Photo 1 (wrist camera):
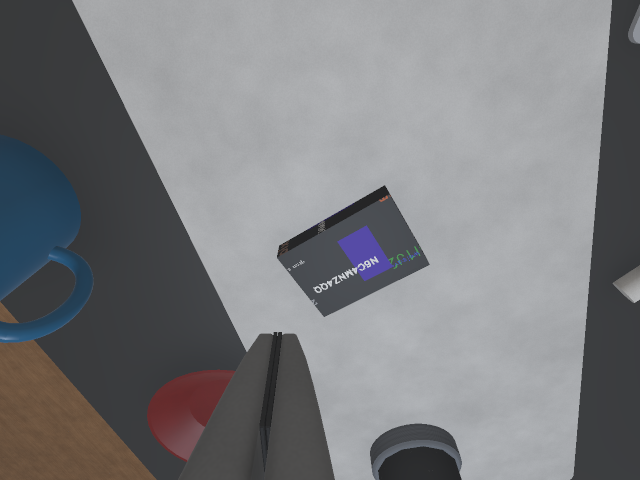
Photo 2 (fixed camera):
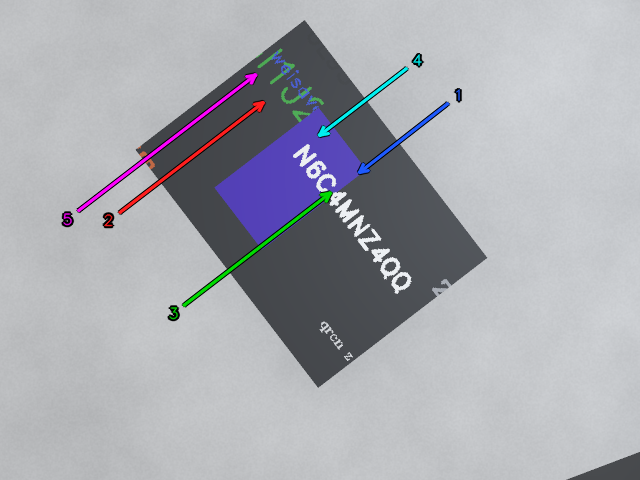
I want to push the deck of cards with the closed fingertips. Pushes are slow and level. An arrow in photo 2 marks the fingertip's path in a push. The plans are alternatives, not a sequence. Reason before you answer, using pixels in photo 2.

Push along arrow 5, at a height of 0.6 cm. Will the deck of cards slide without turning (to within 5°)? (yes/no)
Center of mass: (311, 205)
Path: (78, 210) to (255, 75)
Looking along the push, its line passes 4.3 cm left of the center of mass.
Pushing on the left turns it clockwise.
Answer: no

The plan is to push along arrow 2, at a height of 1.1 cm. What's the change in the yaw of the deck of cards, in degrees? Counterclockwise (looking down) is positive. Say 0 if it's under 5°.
Center of mass: (311, 205)
Path: (119, 212) to (263, 102)
Looking along the push, its line passes 3.3 cm left of the center of mass.
Pushing on the left turns it clockwise.
Answer: -40
